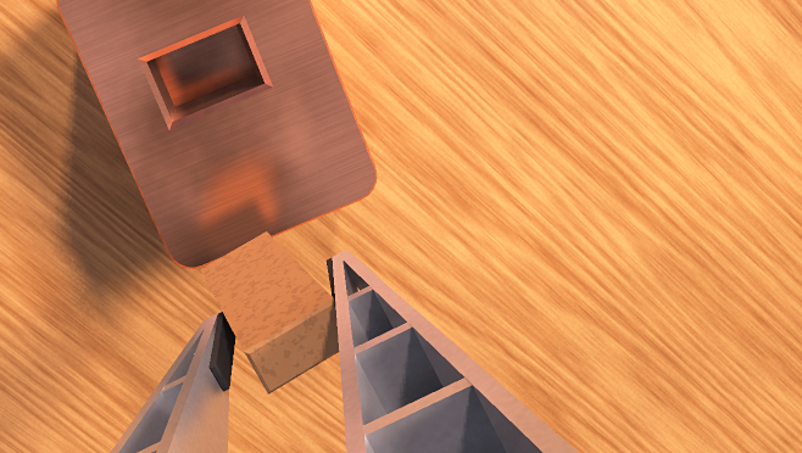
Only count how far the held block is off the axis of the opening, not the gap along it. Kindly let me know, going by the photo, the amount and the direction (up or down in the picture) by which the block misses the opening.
Down, 38.7 mm
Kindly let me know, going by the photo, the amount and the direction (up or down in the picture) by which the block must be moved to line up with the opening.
Up, 38.7 mm
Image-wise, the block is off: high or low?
Low
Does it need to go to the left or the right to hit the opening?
left
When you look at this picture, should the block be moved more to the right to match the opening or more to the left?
left
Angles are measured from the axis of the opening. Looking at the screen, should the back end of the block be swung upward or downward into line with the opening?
downward
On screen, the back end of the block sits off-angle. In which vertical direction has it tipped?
Up
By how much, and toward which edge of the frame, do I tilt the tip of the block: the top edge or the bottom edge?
3° toward the top edge
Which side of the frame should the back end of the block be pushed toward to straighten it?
Left
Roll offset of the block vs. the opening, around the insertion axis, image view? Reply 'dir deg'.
ccw 5
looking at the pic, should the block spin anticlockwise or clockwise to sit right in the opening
clockwise
